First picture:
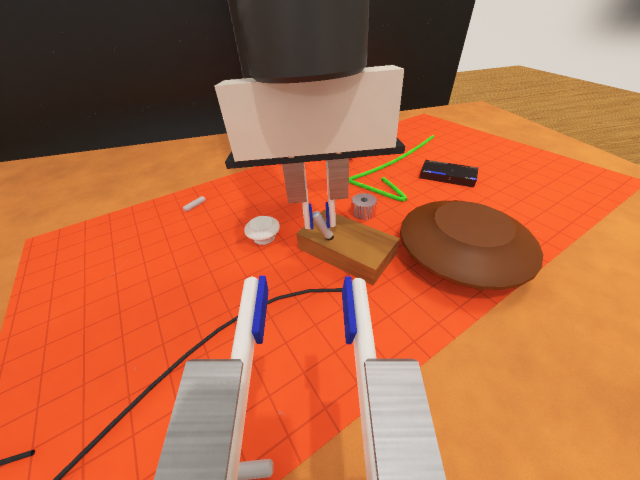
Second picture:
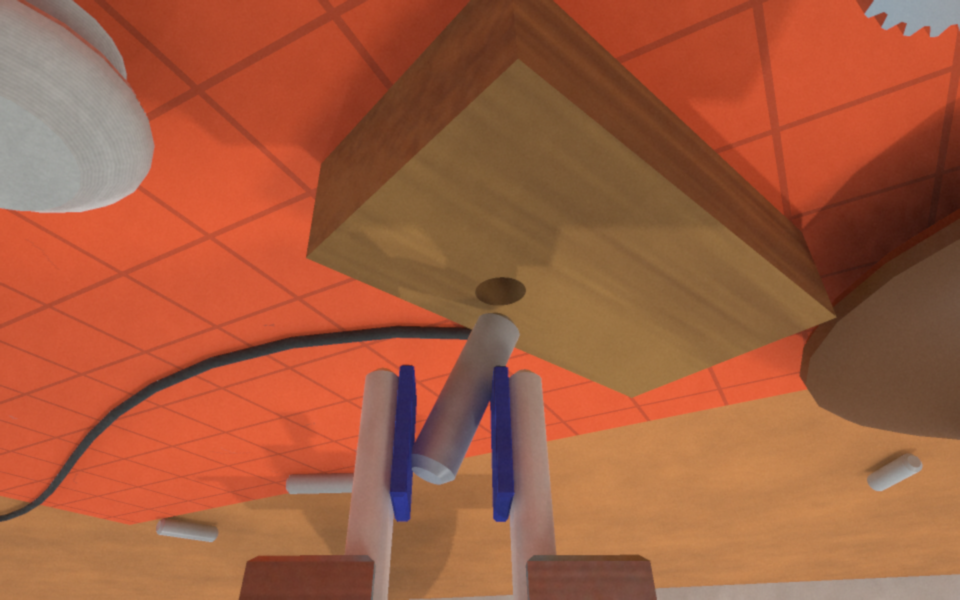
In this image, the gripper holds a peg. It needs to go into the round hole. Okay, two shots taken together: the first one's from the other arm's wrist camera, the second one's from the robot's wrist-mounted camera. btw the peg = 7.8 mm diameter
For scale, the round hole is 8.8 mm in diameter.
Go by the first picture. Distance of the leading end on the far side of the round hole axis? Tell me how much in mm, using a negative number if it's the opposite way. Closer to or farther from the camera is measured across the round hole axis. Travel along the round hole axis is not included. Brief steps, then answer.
The first picture: leading end at (329, 236), round hole at (329, 237)
The second picture: leading end at (501, 321), round hole at (500, 291)
Let g be the gap along the axis, d the offset away from the first picture's camera, and s the offset to the right in the first picture
s ≈ 0.5 mm
In the first picture it looks 0.7 mm out along the axis: 0.75 g + 0.66 d = 0.7
In the second picture it looks 5.2 mm out along the axis: 0.83 g - 0.55 d + 0.09 s = 5.2
Solving: g = 3.9 mm, d = -3.4 mm
Final answer: -3.4
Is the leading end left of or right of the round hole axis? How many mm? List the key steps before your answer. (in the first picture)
Leading end at (329, 236), round hole at (329, 237)
Gap along the axis ≈ 3.9 mm
Pushed straight in, it lands at (329, 239)
Its miss has a component of 0.5 px right
Scale that way ≈ 1.06 px/mm
Offset = 0.5 / 1.06 = 0.5 mm
Final answer: 0.5 mm right
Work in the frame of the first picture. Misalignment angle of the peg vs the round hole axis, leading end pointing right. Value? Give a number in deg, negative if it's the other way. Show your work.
Leading end at (329, 236)
20 mm back along its center line: (320, 221)
If it were straight, that would be at (329, 219)
The difference has a component of 9.5 px left
At about 1.14 px/mm, that's 9.5 / 1.14 = 8.3 mm
Its back end leans asin(8.3 / 20) = 25° that way, so its leading end points right
Final answer: 25
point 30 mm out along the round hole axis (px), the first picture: (328, 211)
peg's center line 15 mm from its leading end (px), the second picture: (467, 393)
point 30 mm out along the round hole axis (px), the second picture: (509, 461)
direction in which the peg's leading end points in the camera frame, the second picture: [0.39, -0.75, 0.54]
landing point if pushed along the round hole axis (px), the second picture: (500, 302)
